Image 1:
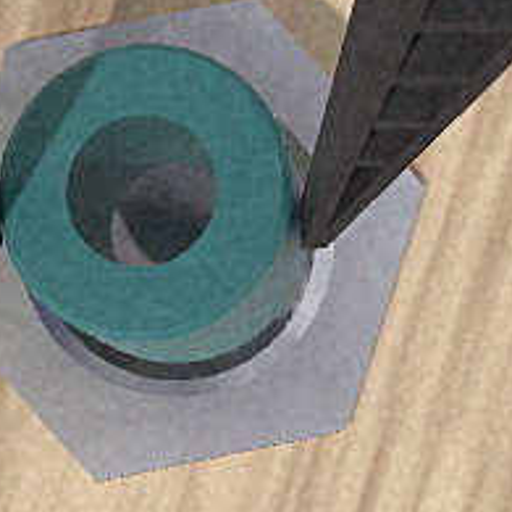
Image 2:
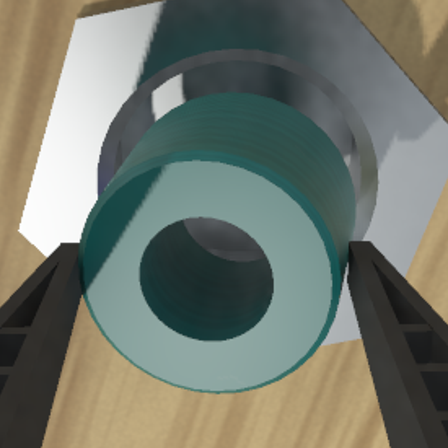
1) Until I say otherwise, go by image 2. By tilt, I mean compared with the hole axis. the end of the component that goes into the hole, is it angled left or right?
right
